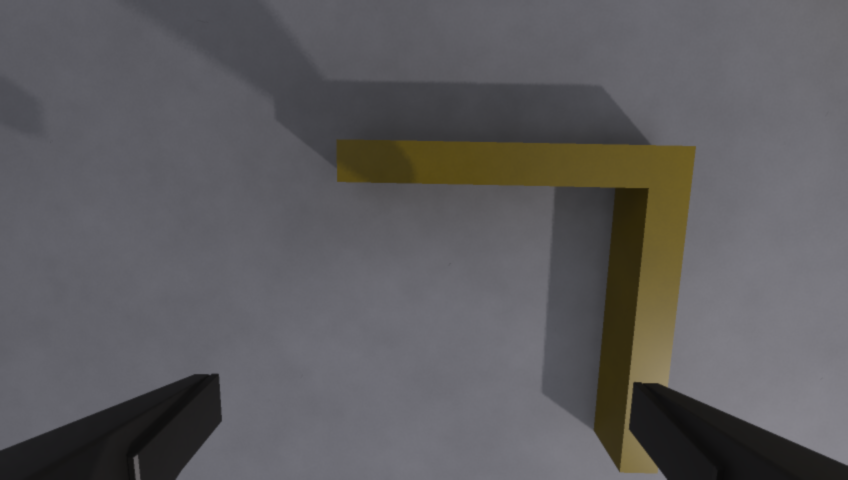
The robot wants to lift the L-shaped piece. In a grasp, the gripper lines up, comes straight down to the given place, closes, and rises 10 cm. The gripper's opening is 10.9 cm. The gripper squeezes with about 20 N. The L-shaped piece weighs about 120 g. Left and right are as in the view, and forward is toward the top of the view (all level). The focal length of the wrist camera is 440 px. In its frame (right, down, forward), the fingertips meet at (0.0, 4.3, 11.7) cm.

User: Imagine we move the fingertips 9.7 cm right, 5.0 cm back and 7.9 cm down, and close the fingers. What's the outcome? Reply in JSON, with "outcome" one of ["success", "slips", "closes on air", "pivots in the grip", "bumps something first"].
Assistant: {"outcome": "success"}
